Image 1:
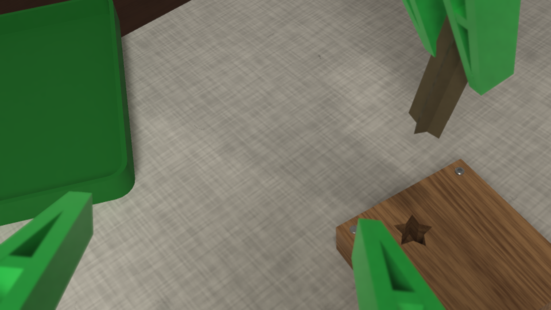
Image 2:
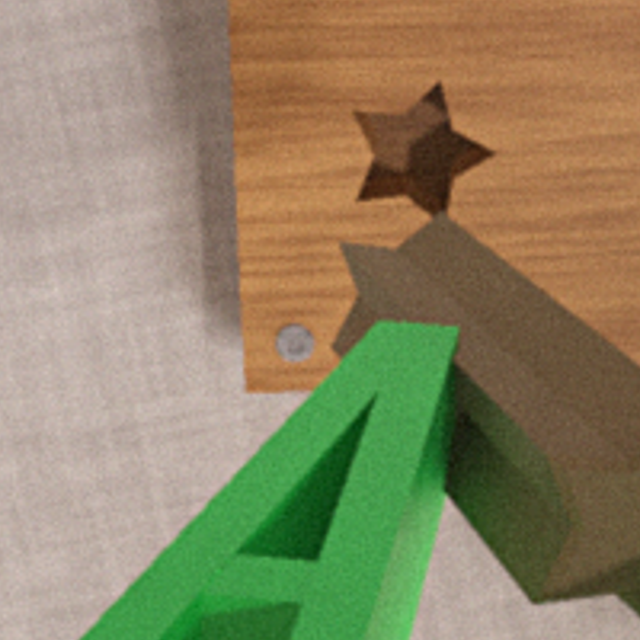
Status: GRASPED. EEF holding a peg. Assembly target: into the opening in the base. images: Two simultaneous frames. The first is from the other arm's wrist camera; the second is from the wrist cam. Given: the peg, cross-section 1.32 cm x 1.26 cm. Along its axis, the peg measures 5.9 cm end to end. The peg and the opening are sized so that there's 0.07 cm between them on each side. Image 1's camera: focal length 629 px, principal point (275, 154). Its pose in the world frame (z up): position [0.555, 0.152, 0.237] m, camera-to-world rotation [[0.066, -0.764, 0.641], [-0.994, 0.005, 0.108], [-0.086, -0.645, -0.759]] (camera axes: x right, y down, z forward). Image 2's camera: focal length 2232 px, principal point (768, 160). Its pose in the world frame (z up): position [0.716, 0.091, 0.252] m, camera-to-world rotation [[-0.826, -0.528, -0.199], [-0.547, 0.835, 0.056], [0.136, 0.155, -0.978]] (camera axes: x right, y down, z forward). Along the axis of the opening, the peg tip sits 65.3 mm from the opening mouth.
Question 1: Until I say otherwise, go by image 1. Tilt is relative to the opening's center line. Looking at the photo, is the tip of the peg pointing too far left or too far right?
It's pointing too far left.
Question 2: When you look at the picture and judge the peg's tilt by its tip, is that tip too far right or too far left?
The tip is too far left.
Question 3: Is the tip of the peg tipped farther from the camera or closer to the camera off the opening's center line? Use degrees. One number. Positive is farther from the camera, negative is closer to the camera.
10
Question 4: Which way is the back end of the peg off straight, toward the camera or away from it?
Toward the camera, by 10°.
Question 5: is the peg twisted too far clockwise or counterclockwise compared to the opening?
clockwise
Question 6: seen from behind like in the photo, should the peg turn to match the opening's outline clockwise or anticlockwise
anticlockwise
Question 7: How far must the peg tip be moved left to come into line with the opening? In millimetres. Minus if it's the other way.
-0.3
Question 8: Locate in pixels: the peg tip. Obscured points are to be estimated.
(427, 122)
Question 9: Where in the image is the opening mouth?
(412, 231)
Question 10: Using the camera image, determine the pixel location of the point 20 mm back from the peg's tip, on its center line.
(443, 88)
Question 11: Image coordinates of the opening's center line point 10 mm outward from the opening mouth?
(414, 217)
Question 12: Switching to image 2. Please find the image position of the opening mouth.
(417, 155)
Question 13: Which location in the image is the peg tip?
(405, 293)
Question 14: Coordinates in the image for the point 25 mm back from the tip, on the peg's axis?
(486, 373)
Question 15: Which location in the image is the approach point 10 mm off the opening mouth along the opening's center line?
(416, 170)
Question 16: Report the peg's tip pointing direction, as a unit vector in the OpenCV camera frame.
[-0.36, -0.16, 0.92]
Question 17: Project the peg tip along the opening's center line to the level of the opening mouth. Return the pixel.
(419, 161)
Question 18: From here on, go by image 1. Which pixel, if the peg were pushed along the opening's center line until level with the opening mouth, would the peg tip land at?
(411, 232)
